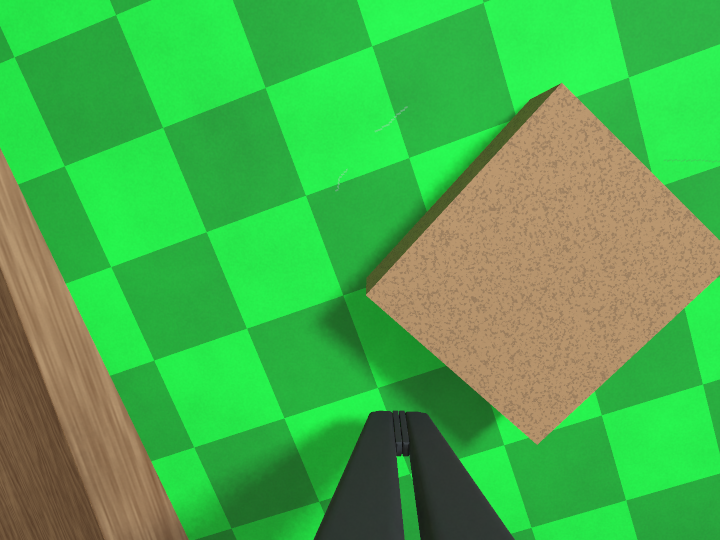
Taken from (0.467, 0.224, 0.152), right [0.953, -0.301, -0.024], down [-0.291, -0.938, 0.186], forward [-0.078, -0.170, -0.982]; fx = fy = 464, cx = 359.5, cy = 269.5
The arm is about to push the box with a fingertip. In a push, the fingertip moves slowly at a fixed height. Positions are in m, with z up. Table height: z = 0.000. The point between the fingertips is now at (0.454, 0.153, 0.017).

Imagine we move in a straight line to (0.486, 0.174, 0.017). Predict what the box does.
It slides along with almost no turn.
